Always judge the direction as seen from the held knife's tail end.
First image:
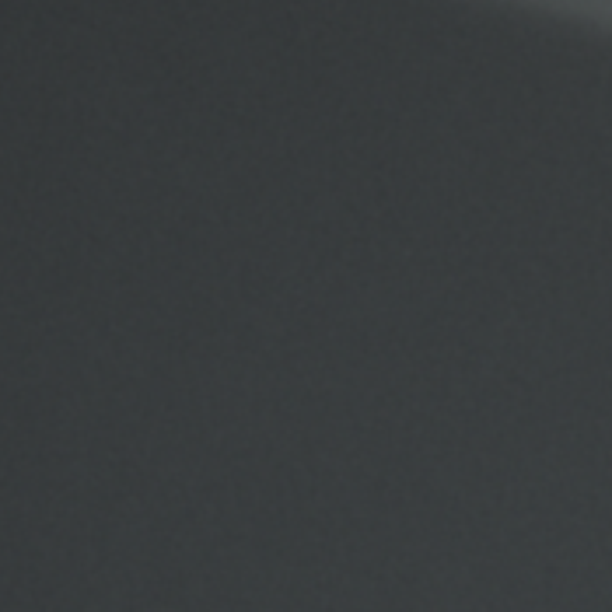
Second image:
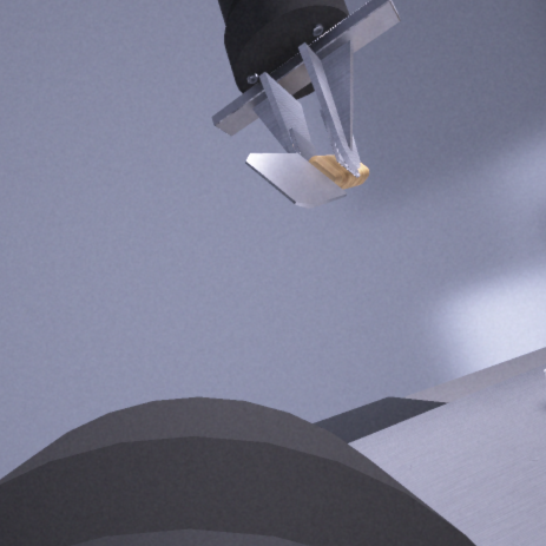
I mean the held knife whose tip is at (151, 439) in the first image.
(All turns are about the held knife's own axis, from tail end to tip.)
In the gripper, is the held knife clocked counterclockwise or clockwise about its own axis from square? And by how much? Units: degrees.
clockwise, 26°
